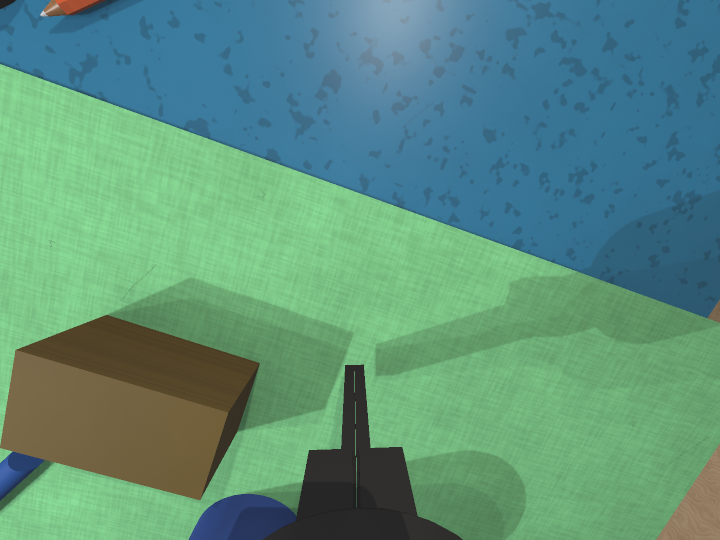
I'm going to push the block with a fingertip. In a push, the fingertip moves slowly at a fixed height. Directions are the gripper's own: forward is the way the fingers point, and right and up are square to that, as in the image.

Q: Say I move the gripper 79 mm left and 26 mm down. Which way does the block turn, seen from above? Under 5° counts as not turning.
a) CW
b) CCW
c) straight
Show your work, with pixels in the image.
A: The push goes from (354, 381) to (219, 426).
In the image, it goes mostly left.
The center of mass is at (149, 399). Projected to the push's height, it's at (159, 389).
The push's line passes below the center of mass.
Pushing left, below the center of mass, turns it clockwise.
Answer: a

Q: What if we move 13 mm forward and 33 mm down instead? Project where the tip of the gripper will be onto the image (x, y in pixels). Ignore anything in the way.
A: (355, 416)

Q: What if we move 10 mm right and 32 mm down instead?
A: (372, 429)

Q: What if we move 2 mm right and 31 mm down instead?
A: (359, 428)

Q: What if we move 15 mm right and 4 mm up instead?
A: (381, 373)
